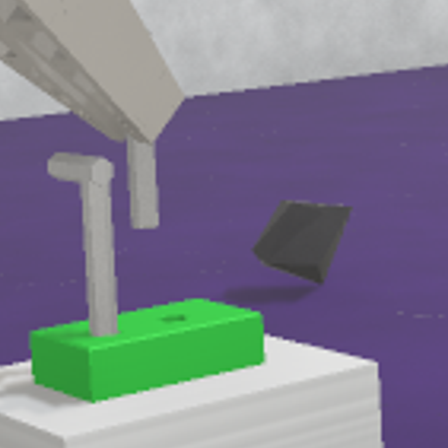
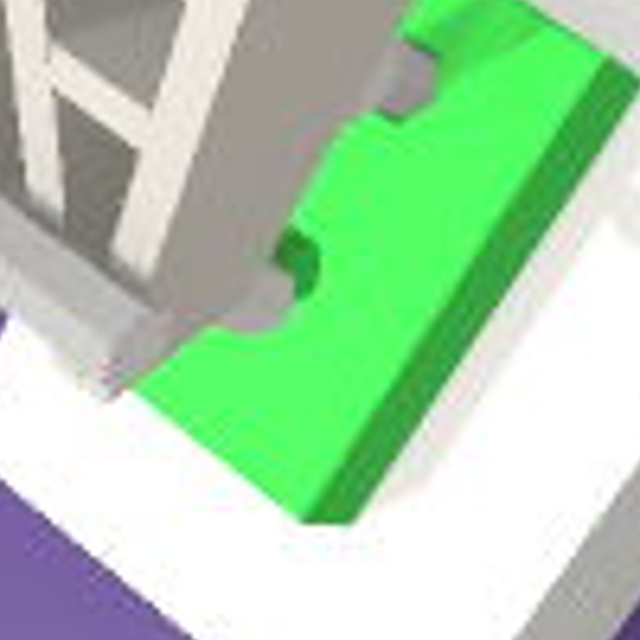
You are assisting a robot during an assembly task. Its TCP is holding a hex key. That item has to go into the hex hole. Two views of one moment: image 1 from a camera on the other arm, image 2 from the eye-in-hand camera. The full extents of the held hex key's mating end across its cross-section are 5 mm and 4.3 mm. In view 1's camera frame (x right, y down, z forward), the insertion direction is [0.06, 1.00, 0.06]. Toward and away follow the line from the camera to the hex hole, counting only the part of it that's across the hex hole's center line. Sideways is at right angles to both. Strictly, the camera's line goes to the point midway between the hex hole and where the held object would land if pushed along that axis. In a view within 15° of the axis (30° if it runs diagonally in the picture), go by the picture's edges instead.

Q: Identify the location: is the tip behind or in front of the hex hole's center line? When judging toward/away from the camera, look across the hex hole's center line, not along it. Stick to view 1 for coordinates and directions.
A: Behind

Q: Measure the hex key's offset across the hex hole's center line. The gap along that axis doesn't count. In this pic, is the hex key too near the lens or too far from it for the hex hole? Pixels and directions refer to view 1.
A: Too far

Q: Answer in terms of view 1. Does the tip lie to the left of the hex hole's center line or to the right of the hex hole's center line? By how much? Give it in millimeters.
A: 4.1 mm left

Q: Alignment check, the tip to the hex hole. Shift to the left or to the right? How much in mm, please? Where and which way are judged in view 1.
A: 4.1 mm right

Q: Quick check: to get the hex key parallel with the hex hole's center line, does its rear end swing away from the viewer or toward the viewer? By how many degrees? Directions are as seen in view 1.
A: 0°

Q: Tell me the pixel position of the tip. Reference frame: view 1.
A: (145,227)

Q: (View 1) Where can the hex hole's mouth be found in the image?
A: (173,318)

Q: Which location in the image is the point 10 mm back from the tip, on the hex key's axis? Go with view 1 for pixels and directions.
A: (142,173)

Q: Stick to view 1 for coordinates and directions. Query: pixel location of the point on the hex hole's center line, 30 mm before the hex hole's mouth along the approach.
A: (163,152)

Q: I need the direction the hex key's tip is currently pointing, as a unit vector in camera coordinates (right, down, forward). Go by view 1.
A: [0.06, 1.00, 0.06]

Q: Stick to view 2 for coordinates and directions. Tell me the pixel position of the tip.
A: (264,298)

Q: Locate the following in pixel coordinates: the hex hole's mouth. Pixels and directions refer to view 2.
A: (285,266)

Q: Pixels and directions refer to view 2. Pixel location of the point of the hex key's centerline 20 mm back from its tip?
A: (108,256)

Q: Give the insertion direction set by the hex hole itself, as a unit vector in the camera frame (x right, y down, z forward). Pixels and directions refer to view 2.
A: [0.48, -0.06, 0.87]

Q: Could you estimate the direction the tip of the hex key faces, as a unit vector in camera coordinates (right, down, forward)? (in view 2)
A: [0.48, -0.06, 0.87]

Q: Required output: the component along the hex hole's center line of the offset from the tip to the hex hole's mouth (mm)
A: 15.8

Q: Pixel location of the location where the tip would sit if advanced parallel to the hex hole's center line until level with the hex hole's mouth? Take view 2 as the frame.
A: (363,325)

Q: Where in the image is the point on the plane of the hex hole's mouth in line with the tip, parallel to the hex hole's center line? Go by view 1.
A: (150,312)
